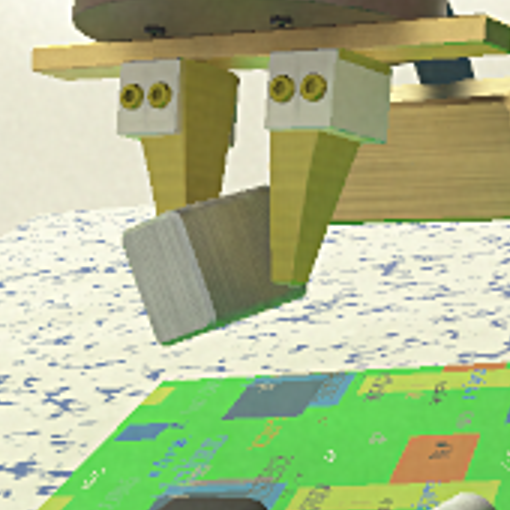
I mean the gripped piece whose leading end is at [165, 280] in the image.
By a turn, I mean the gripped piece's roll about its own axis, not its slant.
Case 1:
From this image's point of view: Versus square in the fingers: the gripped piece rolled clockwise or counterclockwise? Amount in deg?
18.1° counterclockwise
